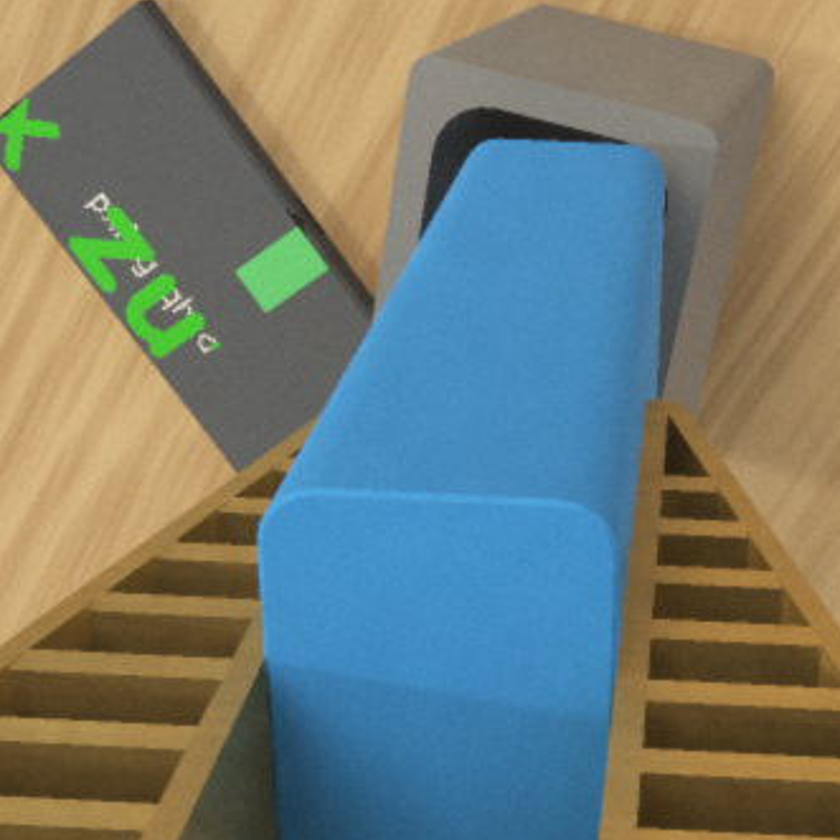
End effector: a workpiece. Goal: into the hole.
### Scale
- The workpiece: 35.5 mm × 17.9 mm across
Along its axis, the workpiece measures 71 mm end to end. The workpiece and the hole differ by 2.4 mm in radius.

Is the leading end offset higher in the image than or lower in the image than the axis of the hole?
Higher

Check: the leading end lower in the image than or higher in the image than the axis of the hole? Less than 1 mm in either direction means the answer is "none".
Higher

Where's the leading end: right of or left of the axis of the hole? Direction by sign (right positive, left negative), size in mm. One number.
+5.2

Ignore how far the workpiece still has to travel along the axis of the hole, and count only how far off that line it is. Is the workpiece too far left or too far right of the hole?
right

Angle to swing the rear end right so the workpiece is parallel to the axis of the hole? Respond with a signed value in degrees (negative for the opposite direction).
-9.1

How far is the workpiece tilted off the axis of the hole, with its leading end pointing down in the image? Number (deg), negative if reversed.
-2.4

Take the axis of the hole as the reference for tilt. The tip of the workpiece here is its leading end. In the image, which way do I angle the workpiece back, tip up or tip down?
Tip down

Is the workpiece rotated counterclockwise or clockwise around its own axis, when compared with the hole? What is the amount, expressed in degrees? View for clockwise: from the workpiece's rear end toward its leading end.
9.5 degrees counterclockwise

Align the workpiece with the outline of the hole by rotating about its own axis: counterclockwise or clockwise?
Clockwise
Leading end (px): [562, 329]
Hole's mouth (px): [521, 328]
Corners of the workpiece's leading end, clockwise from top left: [464, 136], [666, 145], [652, 506], [468, 497]
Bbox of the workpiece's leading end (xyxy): [464, 136, 666, 506]
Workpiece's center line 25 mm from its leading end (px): [534, 440]
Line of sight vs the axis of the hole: 23.9 degrees
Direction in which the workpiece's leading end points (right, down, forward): [0.03, -0.39, 0.92]
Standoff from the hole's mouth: 4.1 mm
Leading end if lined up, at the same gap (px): [509, 341]
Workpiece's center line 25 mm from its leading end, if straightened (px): [483, 426]
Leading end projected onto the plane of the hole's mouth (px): [573, 316]
